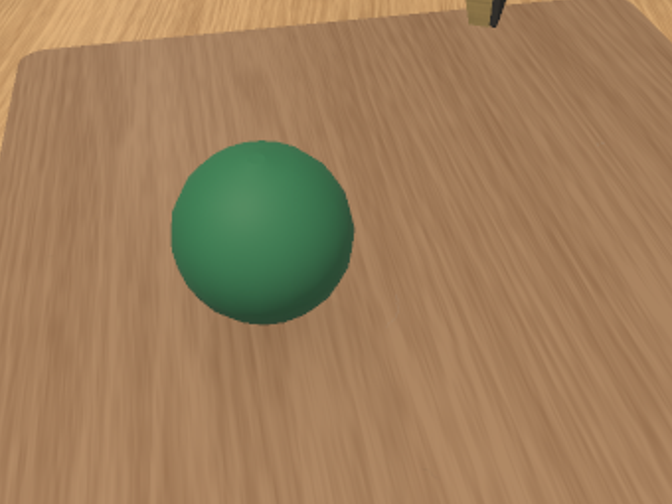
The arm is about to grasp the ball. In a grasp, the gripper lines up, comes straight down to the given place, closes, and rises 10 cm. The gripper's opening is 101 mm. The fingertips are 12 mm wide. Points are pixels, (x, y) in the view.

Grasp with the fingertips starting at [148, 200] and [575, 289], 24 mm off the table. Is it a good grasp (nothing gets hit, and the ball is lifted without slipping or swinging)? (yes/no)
yes
